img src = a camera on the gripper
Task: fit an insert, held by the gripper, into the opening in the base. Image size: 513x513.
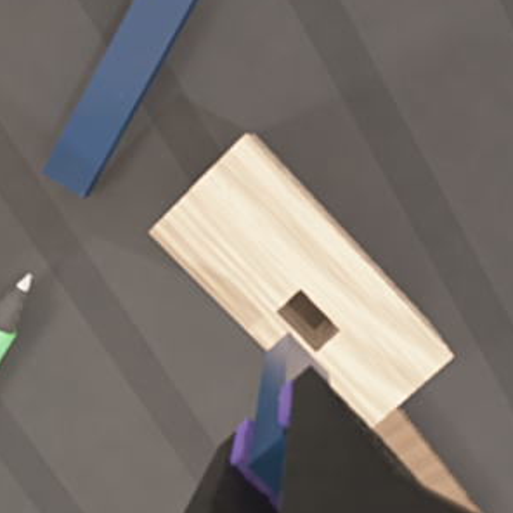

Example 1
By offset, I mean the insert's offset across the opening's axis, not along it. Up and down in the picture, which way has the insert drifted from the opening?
Down

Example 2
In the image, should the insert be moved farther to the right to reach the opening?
Yes

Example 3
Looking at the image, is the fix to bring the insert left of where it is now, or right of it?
The fix is to bring it right.

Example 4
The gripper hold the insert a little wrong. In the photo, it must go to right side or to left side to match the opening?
Right side
